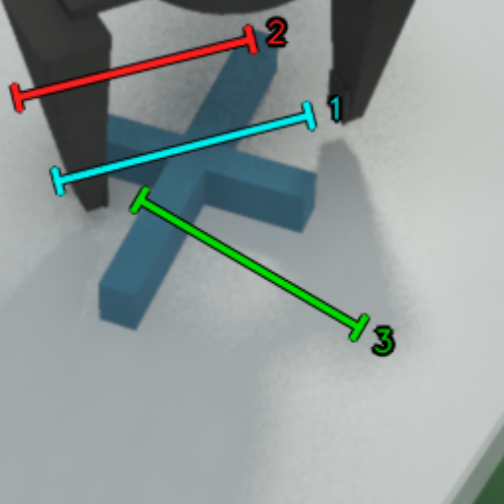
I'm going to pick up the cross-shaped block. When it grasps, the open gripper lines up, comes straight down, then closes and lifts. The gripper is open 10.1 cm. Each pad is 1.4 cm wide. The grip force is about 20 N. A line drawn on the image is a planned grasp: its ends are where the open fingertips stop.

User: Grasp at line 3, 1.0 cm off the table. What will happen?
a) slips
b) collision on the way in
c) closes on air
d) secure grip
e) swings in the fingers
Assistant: d
